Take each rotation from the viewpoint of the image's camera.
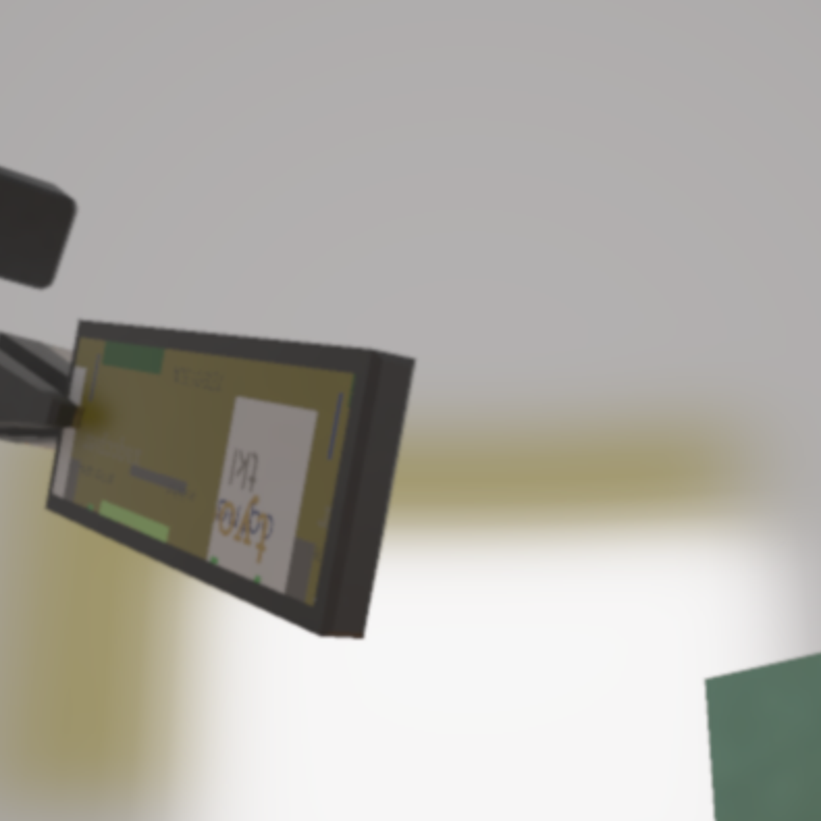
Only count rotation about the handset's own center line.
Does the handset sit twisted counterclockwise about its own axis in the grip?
Yes

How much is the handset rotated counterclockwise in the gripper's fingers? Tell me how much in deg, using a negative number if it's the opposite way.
4

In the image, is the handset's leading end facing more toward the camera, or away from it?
Toward
